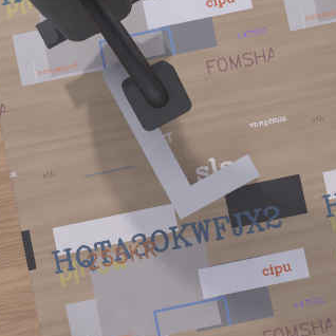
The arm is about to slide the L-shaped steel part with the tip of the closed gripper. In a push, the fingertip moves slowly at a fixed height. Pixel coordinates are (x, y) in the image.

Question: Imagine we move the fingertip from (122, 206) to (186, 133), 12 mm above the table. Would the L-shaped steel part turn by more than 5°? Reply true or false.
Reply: false
